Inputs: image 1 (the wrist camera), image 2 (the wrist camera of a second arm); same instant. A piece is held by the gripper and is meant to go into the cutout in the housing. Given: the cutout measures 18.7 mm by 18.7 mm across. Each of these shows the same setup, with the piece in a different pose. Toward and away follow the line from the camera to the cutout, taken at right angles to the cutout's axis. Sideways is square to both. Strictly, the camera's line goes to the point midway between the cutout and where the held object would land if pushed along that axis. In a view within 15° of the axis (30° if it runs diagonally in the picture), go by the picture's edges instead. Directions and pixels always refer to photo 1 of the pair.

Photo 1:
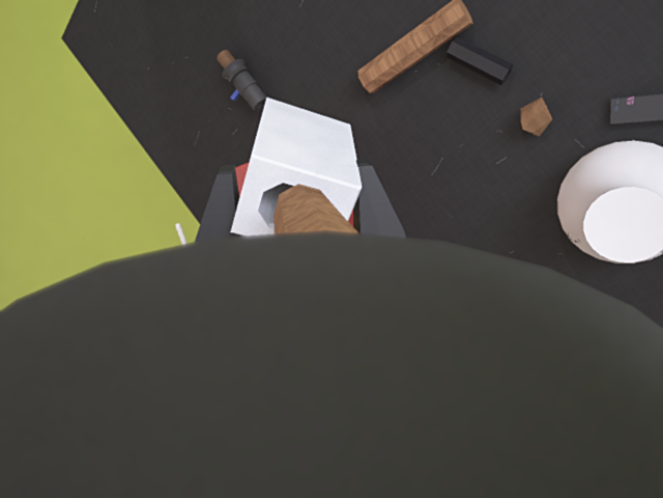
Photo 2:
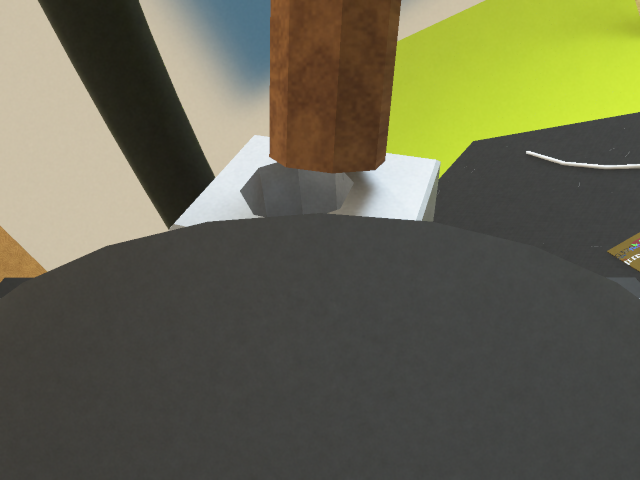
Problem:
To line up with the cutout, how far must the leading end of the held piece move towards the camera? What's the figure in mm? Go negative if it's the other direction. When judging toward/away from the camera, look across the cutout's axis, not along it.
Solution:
-1.6
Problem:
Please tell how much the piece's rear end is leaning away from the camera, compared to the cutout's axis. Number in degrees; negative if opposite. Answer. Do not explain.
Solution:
-20
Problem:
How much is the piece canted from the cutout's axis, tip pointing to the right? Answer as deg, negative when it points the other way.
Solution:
-3
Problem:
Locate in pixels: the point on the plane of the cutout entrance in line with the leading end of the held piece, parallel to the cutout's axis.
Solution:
(302, 205)
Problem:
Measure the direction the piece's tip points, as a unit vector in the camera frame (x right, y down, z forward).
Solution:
[-0.12, -0.23, 0.96]

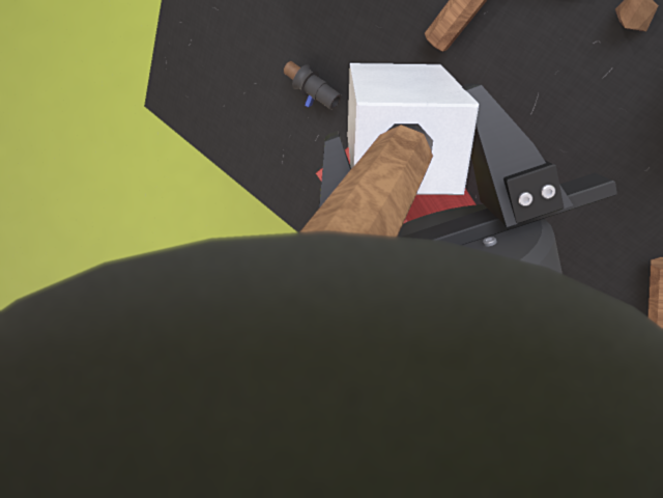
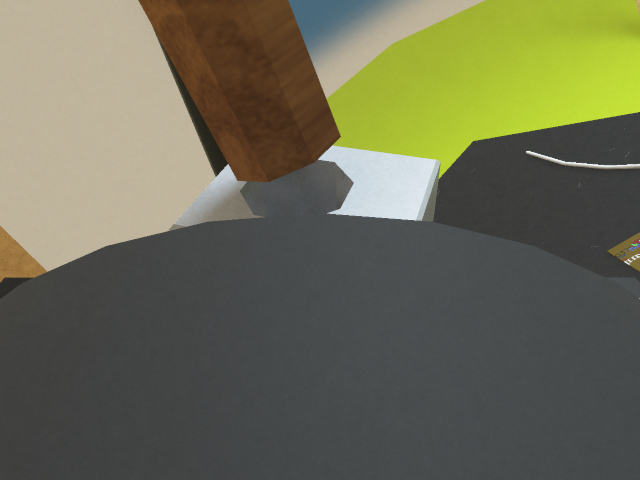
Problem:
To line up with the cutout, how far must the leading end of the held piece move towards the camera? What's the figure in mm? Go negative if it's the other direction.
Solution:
-1.4
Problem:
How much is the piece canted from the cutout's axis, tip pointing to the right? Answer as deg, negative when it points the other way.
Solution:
18
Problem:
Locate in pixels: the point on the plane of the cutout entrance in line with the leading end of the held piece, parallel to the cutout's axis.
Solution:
(399, 148)
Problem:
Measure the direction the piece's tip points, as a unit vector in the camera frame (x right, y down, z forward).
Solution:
[0.32, -0.49, 0.81]
